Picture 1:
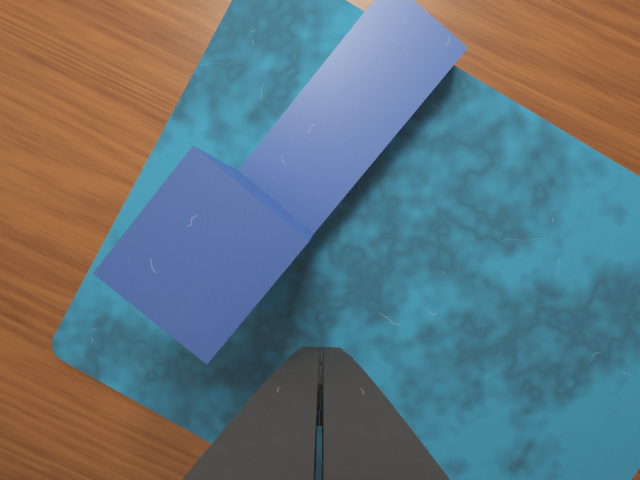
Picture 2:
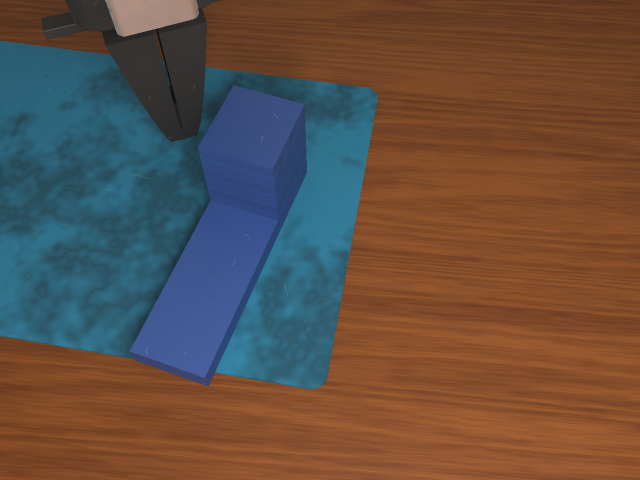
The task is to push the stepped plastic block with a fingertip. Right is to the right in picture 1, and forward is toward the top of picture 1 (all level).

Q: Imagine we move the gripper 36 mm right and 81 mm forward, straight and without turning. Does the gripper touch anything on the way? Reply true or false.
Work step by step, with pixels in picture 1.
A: Path of the gripper's tip: [320, 363] to [401, 191]
Height above the table: 12 mm to 12 mm
Nothing is in the way.
Answer: false
